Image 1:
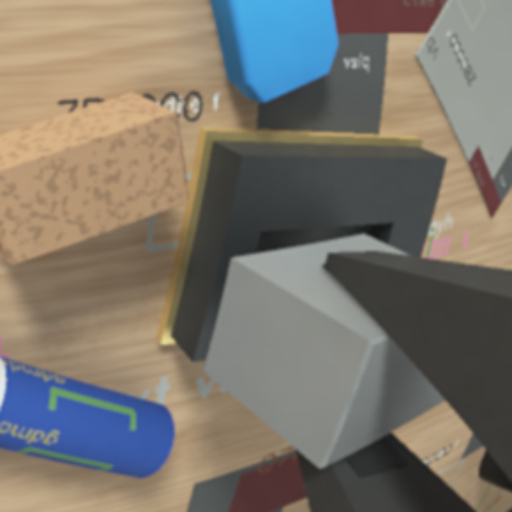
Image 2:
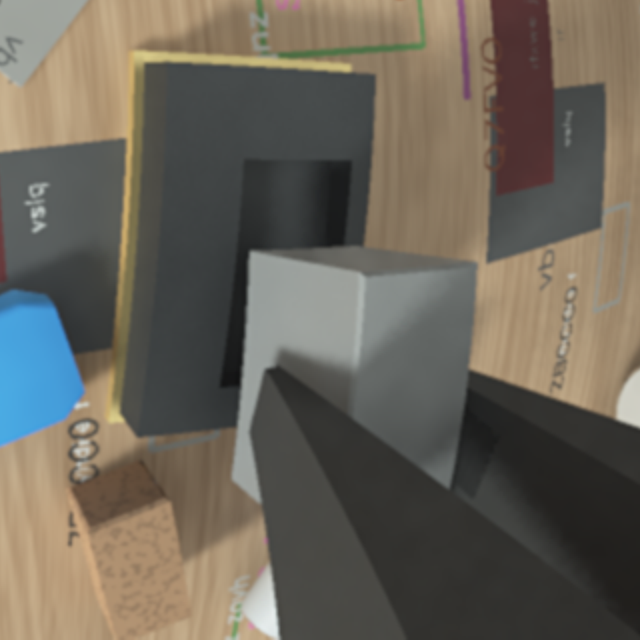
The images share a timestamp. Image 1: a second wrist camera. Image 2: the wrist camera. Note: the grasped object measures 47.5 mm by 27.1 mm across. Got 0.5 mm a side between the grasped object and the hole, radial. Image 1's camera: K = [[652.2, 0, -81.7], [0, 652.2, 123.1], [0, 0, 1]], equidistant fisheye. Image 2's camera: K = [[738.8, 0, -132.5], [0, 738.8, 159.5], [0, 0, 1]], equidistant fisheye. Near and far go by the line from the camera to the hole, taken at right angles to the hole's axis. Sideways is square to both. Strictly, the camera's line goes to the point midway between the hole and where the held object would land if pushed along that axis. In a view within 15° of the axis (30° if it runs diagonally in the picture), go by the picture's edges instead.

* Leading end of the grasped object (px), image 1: x=289, y=298
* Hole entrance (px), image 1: x=319, y=278
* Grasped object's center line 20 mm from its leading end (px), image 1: x=350, y=335
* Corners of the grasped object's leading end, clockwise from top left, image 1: x=231, y=259, x=359, y=235, x=333, y=328, x=204, y=365
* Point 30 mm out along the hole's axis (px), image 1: x=396, y=334
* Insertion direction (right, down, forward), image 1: [-0.12, -0.24, 0.96]
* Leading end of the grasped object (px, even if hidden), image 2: x=297, y=363
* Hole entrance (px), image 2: x=290, y=275
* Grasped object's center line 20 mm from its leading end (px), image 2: x=349, y=386
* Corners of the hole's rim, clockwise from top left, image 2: x=243, y=159, x=352, y=160, x=324, y=375, x=219, y=388
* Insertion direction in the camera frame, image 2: [0.00, -0.11, 0.99]
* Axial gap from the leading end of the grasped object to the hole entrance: 7.9 mm
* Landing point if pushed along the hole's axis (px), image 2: x=279, y=350
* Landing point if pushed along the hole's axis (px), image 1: x=270, y=283

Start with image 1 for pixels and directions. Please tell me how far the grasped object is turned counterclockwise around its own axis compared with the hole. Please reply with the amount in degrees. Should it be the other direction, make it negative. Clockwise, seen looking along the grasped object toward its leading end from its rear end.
0

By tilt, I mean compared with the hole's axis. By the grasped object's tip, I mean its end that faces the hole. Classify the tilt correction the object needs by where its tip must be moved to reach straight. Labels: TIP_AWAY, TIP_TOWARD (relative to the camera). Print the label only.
TIP_AWAY

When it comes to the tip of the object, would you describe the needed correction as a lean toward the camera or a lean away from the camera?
Away

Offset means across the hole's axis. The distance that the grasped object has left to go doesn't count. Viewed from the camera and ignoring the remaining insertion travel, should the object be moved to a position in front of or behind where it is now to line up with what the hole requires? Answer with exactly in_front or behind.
behind

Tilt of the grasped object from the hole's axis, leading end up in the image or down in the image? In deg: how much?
5 degrees down

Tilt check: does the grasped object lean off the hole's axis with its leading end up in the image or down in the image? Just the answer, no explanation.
Down

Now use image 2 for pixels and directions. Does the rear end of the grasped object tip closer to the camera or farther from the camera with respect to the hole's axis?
Closer

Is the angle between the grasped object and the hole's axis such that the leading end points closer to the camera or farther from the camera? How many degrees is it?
5 degrees farther
